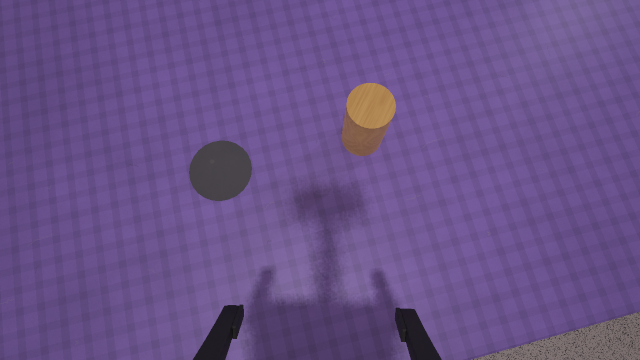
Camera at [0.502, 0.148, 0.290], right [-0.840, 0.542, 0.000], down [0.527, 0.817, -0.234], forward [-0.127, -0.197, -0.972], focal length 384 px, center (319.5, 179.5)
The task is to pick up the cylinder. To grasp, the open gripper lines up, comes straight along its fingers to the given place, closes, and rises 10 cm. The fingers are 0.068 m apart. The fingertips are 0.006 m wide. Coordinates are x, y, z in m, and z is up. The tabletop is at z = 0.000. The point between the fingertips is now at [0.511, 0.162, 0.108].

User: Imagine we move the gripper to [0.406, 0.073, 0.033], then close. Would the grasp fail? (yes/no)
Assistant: no

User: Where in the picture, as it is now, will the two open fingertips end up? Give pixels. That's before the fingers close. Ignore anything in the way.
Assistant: [328, 108] and [422, 110]

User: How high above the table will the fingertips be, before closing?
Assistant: 0.033 m

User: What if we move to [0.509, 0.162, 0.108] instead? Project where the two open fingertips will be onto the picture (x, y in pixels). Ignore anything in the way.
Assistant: [248, 307] and [398, 310]

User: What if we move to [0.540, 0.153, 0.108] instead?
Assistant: [179, 328] and [331, 331]

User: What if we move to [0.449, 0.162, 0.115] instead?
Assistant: [361, 232] and [511, 235]

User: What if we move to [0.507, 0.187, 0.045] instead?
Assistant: [291, 333] and [404, 335]
